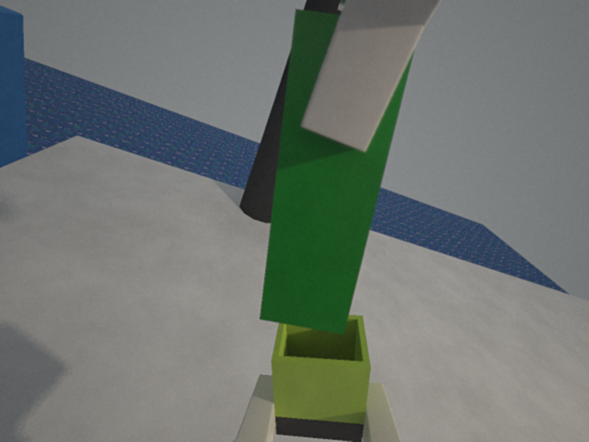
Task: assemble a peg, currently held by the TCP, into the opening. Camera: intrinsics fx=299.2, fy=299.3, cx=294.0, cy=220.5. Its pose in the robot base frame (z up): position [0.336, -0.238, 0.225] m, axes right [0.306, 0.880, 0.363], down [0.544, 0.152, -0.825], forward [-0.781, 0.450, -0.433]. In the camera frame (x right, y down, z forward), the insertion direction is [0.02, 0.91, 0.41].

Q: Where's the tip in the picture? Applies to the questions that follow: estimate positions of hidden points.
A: (303, 308)
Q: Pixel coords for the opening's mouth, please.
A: (320, 336)
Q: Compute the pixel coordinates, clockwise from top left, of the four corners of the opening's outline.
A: (285, 315), (357, 319), (363, 361), (278, 355)
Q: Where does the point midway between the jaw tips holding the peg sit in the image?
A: (331, 133)
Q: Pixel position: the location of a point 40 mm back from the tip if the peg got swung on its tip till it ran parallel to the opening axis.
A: (302, 165)
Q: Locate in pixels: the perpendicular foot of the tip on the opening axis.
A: (321, 310)
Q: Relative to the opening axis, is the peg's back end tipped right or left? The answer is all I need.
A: right
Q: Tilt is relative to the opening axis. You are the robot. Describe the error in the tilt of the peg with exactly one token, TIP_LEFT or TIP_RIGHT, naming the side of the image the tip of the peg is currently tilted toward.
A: TIP_LEFT
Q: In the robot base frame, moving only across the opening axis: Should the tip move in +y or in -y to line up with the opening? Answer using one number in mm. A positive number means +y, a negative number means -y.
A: 4
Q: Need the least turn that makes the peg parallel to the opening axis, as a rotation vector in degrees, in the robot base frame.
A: [9, 0, 2]
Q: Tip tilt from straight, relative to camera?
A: 4° toward the camera.
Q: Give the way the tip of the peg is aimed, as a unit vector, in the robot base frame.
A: [0.18, 0.18, -0.97]
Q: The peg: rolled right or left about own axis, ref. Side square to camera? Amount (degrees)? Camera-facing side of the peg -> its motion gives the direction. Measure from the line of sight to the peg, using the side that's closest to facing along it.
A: right, 3°
